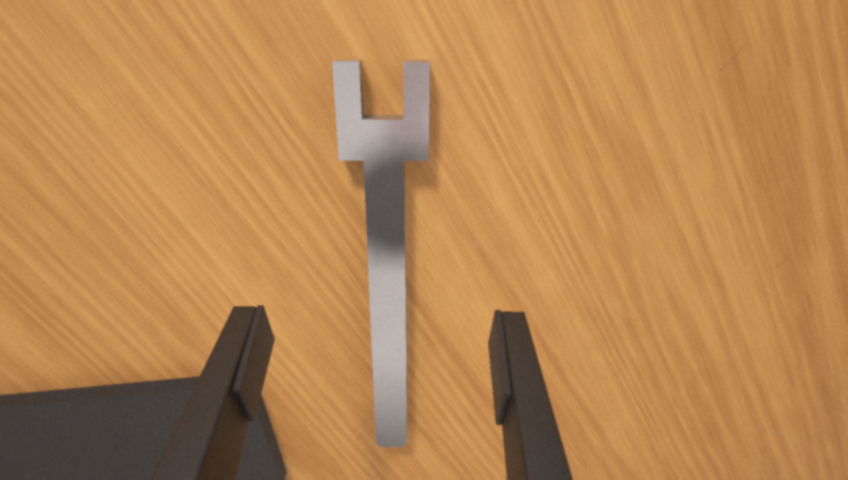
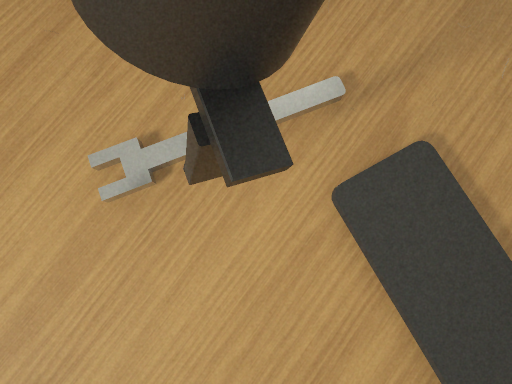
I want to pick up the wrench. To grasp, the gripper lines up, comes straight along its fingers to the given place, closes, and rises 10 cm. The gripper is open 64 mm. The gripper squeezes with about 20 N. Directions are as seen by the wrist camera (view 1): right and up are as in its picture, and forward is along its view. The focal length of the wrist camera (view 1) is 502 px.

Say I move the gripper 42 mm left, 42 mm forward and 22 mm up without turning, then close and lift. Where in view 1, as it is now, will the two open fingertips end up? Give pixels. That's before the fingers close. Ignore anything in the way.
(191, 243) and (362, 247)

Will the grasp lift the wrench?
No

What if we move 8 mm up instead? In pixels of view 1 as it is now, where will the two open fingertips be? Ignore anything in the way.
(270, 293) and (490, 298)

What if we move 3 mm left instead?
(258, 320) and (478, 324)

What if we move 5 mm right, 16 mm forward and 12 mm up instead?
(300, 275) and (499, 279)

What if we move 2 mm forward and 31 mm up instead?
(272, 213) and (489, 218)

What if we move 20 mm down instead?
(270, 390) and (490, 394)
